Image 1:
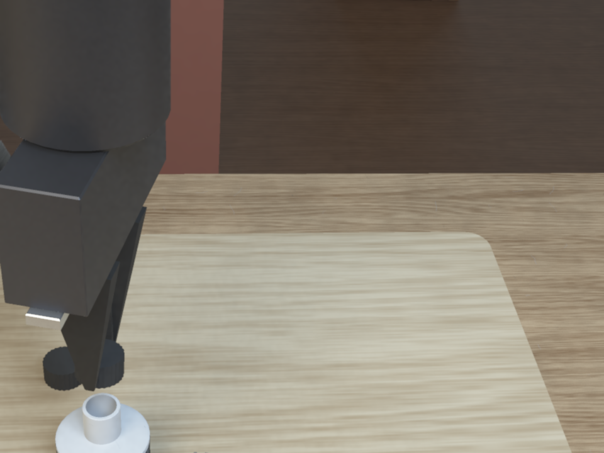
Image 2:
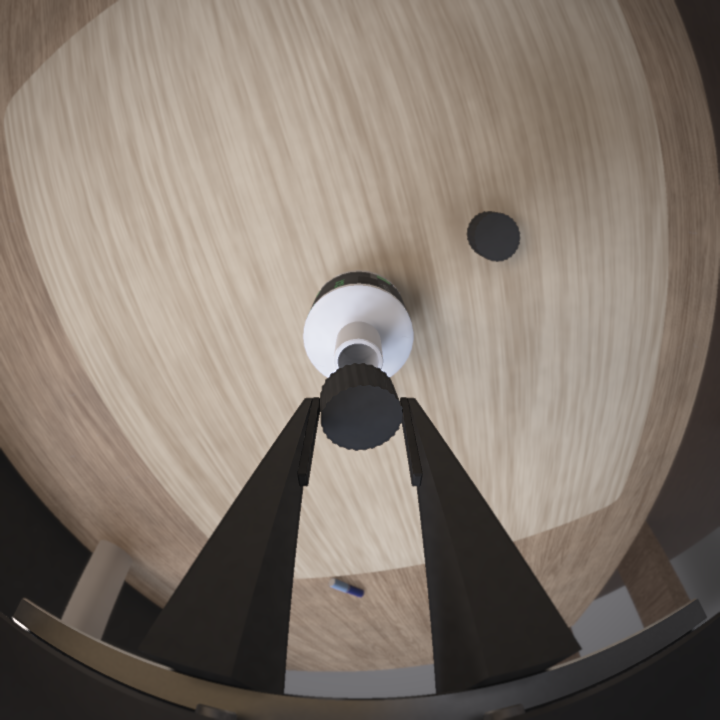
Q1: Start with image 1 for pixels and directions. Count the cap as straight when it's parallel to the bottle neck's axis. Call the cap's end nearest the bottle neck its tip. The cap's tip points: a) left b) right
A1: a
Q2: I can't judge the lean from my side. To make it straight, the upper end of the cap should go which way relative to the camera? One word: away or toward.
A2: toward
